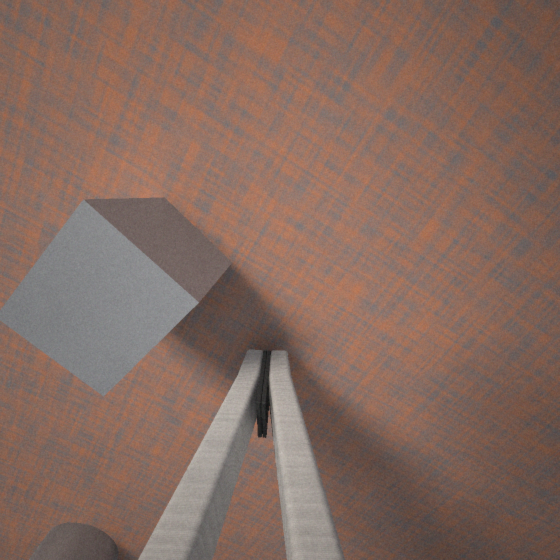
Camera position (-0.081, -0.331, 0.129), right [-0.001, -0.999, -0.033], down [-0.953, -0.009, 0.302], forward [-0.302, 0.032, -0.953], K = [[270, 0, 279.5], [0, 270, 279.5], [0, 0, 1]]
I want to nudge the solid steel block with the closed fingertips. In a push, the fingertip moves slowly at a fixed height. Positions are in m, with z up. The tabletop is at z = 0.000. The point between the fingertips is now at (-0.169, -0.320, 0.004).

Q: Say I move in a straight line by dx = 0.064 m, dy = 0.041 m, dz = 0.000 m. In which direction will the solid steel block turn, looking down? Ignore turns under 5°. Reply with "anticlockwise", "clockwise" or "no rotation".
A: anticlockwise
